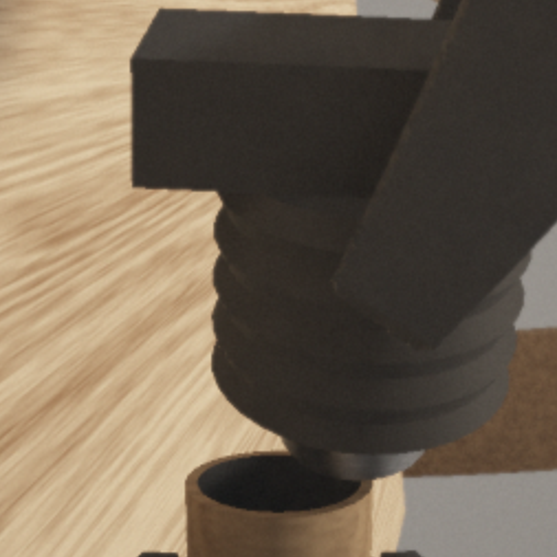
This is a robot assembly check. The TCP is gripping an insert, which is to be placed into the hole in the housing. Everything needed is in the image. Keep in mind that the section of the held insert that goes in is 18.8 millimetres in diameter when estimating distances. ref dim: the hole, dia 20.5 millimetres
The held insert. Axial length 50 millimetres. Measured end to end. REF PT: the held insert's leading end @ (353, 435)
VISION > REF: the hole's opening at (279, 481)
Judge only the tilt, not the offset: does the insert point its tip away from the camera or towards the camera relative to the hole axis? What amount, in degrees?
19 degrees away

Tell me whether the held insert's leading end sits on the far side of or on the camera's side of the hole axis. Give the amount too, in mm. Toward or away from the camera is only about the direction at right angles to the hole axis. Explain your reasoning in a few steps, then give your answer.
Tip at (353, 435), hole at (279, 481)
Gap along the axis ≈ 6.0 mm
Pushed straight in, it lands at (352, 478)
Its miss has a component of 2.3 px away from the camera
Scale that way ≈ 2.82 px/mm
Offset = 2.3 / 2.82 = 0.8 mm
Final answer: 0.8 mm to the far side

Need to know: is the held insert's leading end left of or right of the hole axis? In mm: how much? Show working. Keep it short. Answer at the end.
Tip at (353, 435), hole at (279, 481)
Gap along the axis ≈ 6.0 mm
Pushed straight in, it lands at (352, 478)
Its miss has a component of 73.5 px right
Scale that way ≈ 7.99 px/mm
Offset = 73.5 / 7.99 = 9.2 mm
Final answer: 9.2 mm right
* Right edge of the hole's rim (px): (361, 481)
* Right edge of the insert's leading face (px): (424, 436)
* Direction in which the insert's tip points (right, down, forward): [-0.03, 0.95, 0.30]
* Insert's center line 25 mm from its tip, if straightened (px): (354, 238)
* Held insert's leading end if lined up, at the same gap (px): (279, 437)
